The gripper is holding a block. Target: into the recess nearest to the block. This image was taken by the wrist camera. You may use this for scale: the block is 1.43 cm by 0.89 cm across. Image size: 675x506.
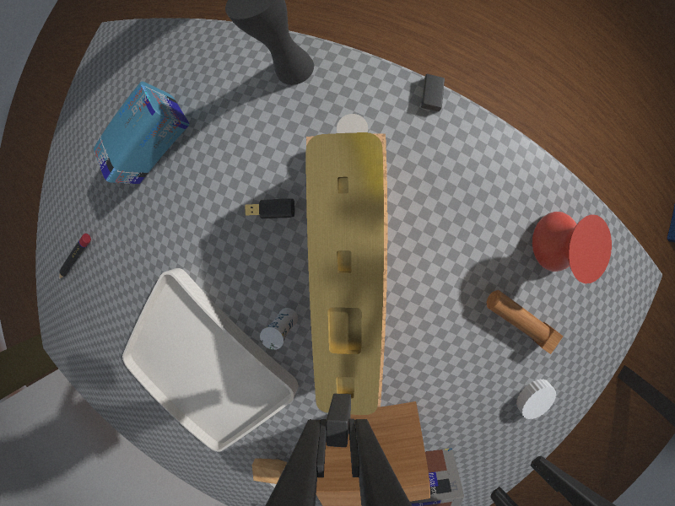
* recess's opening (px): (345, 388)
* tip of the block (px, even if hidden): (341, 405)
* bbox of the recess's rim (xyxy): [336, 376, 354, 398]
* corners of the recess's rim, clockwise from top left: (336, 376), (354, 377), (354, 398), (336, 397)
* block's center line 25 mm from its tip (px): (336, 433)
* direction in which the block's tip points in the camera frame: [0.10, 0.04, 0.99]
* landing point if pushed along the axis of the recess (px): (345, 386)
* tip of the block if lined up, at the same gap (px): (342, 407)

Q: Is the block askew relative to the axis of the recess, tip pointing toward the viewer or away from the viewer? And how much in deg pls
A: away, 11°

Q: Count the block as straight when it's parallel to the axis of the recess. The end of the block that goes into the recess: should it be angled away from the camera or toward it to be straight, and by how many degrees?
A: Toward the camera, 11°

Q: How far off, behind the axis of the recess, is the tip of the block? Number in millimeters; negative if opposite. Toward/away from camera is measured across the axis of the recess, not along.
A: -1.0

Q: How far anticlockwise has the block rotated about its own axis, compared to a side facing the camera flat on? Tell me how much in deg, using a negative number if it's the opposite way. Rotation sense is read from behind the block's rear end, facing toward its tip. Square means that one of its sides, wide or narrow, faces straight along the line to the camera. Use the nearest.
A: 8
